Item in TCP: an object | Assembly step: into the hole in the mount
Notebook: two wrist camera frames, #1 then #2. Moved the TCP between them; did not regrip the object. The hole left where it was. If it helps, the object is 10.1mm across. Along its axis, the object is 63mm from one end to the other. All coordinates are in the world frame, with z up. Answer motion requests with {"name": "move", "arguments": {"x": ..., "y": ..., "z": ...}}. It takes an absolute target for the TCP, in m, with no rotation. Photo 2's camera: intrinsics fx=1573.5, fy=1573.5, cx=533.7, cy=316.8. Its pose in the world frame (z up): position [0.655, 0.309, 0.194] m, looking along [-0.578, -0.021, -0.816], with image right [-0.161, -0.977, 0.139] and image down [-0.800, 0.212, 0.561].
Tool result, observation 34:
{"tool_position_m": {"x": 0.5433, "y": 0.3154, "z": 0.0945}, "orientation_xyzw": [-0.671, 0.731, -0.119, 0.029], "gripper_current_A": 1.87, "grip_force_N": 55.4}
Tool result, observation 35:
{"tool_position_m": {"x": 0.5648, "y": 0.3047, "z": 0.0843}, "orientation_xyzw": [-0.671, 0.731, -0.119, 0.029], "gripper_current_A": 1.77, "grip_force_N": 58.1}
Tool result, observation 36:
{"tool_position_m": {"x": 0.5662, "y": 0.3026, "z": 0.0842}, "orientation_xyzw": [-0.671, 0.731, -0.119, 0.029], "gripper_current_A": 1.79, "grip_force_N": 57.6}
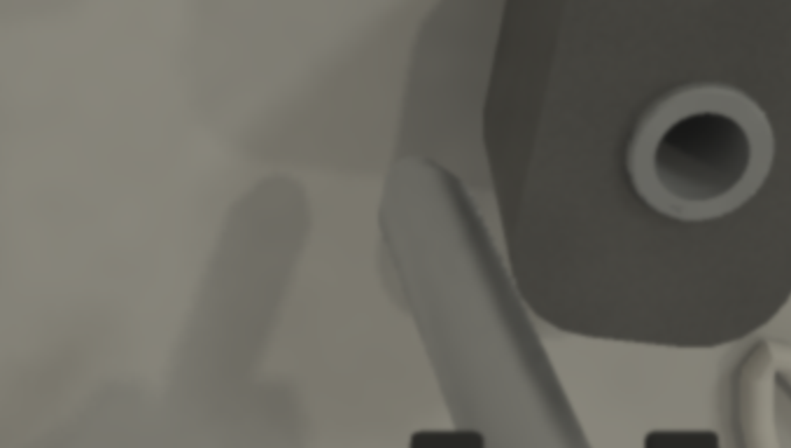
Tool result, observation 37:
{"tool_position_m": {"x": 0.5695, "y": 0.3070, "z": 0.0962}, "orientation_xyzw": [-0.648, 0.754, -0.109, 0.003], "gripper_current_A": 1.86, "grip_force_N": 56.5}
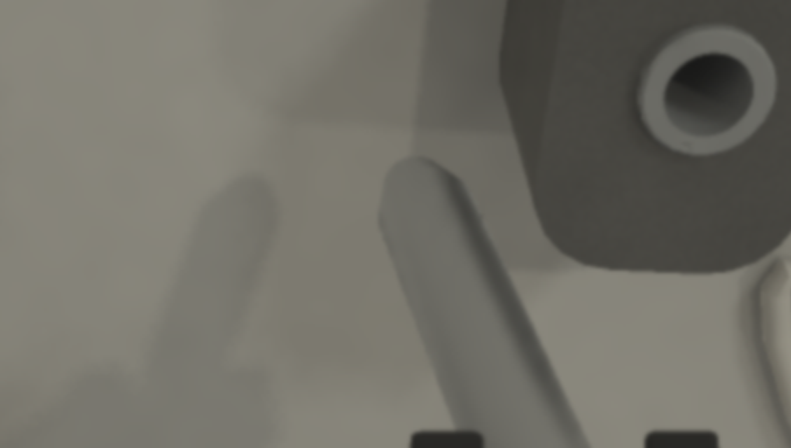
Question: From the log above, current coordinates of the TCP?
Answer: {"x": 0.5695, "y": 0.3070, "z": 0.0962}
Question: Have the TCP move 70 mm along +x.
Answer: {"name": "move", "arguments": {"x": 0.6395, "y": 0.3070, "z": 0.0962}}
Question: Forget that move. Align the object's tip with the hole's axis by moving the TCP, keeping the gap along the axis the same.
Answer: {"name": "move", "arguments": {"x": 0.5654, "y": 0.2726, "z": 0.0962}}
